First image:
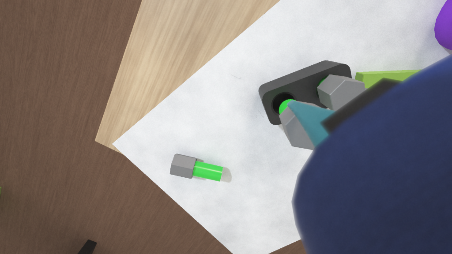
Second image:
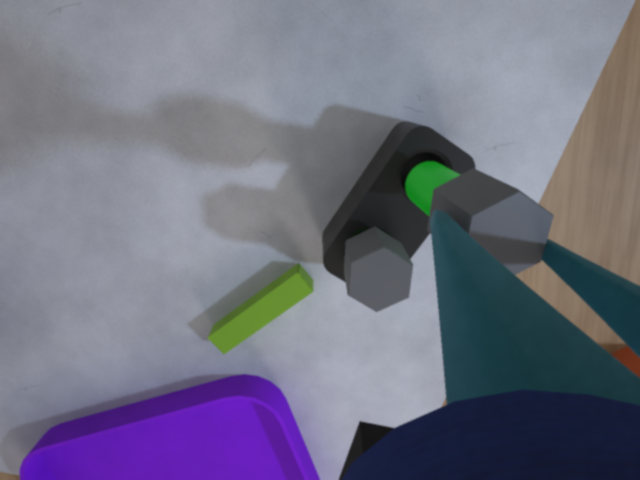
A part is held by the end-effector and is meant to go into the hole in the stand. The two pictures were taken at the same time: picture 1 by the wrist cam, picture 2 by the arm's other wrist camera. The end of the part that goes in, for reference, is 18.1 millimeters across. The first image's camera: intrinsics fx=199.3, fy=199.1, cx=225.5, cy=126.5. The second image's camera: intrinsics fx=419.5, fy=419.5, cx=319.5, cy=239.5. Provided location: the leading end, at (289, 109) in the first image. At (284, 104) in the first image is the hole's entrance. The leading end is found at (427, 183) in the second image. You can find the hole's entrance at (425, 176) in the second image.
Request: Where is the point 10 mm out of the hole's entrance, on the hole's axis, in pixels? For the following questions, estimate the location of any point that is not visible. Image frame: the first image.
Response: (286, 108)

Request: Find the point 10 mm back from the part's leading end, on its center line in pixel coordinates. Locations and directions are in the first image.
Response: (292, 112)

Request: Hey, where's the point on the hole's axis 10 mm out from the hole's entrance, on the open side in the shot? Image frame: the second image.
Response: (431, 181)

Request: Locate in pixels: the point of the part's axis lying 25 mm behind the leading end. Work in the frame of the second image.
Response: (454, 202)

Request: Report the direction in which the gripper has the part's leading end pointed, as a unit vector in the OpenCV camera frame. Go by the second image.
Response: [-0.13, -0.38, 0.92]

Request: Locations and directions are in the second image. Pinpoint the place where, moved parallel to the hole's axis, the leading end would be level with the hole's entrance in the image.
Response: (420, 178)

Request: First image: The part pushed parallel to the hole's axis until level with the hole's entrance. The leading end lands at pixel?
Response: (286, 105)

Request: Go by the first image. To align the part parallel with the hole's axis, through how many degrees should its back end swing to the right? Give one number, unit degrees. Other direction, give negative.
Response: +4

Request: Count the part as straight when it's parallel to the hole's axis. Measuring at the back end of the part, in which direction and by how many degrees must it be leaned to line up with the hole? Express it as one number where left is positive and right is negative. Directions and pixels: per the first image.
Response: -4°

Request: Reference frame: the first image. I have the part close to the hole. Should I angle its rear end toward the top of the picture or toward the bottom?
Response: Bottom

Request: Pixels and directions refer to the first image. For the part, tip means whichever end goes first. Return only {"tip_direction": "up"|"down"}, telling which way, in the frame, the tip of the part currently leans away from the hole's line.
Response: {"tip_direction": "down"}

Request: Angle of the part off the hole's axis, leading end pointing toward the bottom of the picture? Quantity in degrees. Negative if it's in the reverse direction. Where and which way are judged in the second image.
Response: -4

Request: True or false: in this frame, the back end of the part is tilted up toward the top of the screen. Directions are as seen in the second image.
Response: False
